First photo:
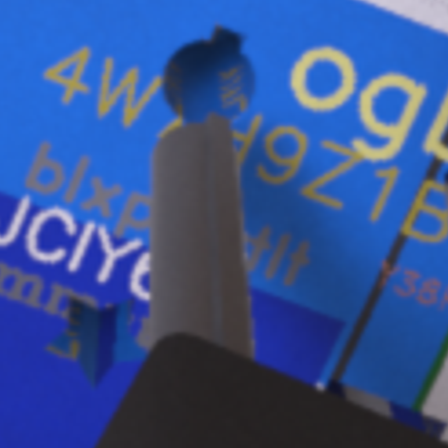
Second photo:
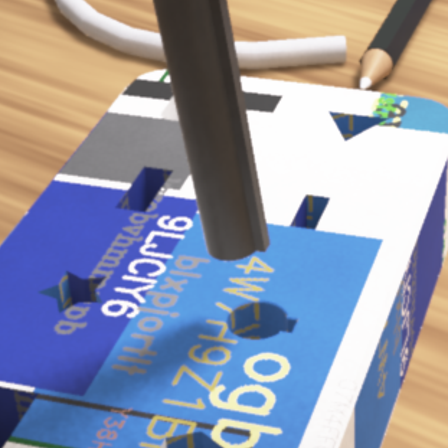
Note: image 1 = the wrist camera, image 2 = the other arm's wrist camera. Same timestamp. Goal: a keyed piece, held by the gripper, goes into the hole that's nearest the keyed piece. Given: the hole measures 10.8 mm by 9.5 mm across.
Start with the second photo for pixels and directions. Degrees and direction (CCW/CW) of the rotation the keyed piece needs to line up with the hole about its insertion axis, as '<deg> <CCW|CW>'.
4 CCW
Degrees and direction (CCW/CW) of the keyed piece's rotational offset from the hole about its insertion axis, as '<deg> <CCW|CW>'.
4 CW
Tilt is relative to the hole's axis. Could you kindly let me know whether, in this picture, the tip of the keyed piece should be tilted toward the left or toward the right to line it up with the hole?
The tip should be tilted toward the left.
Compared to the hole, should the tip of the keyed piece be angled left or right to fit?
Left.
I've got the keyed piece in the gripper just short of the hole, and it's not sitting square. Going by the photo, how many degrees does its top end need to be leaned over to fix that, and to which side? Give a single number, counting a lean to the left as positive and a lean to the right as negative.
-6°
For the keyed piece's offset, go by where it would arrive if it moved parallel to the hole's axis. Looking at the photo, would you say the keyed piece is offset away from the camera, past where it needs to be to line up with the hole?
Yes
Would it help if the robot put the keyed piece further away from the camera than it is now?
No
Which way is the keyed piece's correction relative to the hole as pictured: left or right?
Right
